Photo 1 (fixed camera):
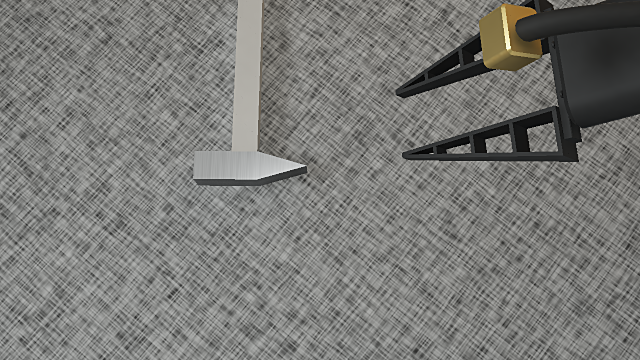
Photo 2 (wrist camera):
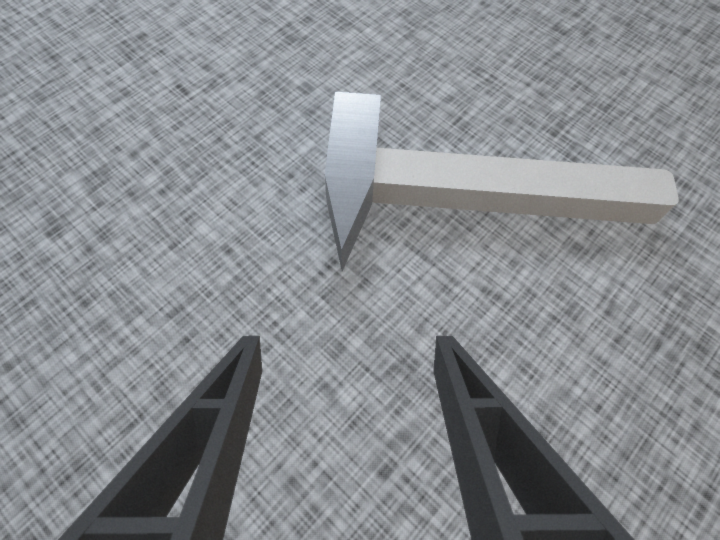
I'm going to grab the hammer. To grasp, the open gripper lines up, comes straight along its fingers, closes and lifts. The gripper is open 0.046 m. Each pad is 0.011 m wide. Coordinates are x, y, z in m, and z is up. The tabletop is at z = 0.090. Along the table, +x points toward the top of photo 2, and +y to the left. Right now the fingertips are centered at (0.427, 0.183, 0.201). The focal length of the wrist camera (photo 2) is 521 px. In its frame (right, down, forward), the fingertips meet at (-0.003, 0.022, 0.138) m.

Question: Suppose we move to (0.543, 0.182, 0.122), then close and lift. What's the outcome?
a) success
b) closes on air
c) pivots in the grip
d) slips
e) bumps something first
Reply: b

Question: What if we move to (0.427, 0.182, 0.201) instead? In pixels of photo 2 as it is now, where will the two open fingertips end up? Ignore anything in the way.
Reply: (261, 353) and (435, 353)

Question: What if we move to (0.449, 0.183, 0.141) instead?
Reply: (289, 343) and (407, 343)

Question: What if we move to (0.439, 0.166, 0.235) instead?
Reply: (318, 253) and (528, 254)

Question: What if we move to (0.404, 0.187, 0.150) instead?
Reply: (264, 463) and (402, 463)

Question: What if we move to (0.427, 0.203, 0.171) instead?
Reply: (210, 381) and (356, 381)

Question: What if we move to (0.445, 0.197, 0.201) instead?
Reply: (216, 288) and (380, 289)

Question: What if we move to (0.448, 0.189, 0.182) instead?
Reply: (256, 305) and (402, 305)

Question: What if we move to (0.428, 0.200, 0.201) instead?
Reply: (197, 346) and (370, 346)
